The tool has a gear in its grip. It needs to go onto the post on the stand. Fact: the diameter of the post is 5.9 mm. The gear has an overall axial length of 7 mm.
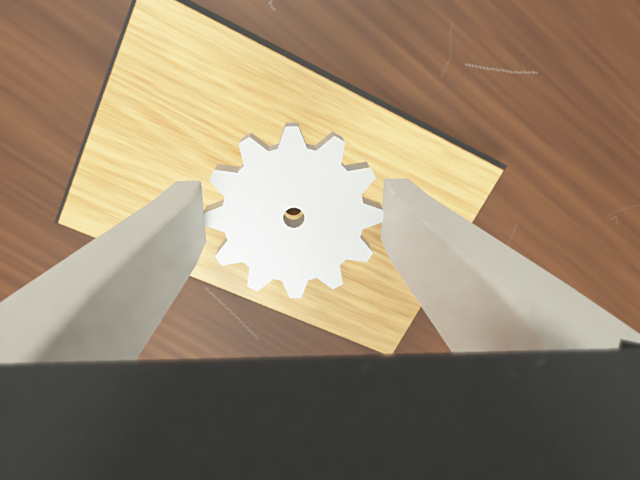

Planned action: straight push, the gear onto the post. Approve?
Yes. It's lined up and straight, so push it straight on.
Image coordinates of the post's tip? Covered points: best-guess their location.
[293, 207]
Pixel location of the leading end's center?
[293, 209]
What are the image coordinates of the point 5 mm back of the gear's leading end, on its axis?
[293, 215]
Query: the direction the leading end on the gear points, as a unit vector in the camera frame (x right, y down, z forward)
[-0.05, -0.37, 0.93]
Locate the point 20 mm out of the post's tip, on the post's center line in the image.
[296, 227]
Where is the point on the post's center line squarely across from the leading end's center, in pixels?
[293, 209]
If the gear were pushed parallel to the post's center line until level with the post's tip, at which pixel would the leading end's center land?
[293, 207]
